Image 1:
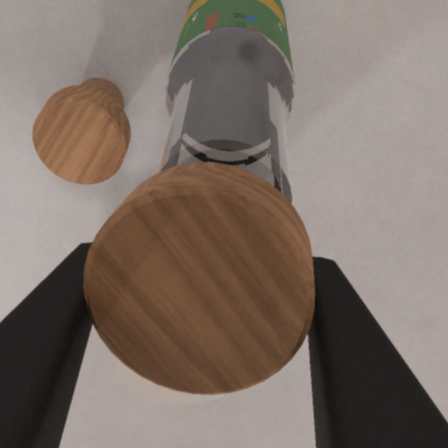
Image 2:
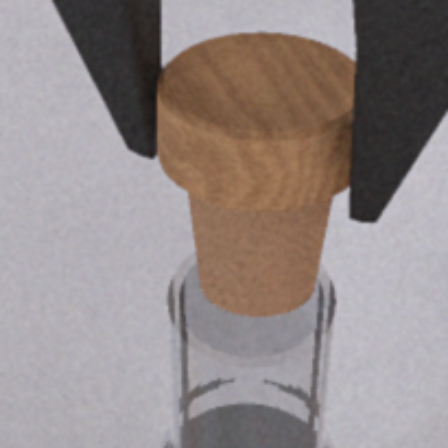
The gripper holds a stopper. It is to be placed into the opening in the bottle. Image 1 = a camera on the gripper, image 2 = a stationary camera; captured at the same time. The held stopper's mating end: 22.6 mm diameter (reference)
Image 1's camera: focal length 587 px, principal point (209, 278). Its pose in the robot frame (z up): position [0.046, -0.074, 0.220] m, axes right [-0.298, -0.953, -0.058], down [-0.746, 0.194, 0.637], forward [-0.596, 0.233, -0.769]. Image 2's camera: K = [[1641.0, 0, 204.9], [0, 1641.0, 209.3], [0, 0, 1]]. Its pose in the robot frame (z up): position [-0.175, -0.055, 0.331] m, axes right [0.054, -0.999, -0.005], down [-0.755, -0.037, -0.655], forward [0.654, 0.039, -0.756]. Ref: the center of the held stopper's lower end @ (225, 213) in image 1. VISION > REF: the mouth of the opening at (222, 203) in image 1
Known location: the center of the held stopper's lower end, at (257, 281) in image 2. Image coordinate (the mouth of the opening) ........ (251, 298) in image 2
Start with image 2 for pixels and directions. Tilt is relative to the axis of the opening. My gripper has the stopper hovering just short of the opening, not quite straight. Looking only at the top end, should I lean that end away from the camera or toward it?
Toward the camera.

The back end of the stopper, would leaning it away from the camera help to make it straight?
No

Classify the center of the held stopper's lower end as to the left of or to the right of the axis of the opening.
right

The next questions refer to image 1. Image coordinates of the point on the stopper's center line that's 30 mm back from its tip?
(202, 279)

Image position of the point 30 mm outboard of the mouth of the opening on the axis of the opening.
(214, 306)

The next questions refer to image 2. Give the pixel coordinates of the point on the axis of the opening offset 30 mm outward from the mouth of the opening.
(254, 173)

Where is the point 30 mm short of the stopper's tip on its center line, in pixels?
(262, 120)

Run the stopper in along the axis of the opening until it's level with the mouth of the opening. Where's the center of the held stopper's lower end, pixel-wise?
(256, 298)

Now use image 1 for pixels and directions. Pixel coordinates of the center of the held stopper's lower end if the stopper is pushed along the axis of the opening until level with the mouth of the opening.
(225, 201)

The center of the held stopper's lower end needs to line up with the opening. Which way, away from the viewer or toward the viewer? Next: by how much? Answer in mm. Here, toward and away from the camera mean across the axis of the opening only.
away, 0.5 mm
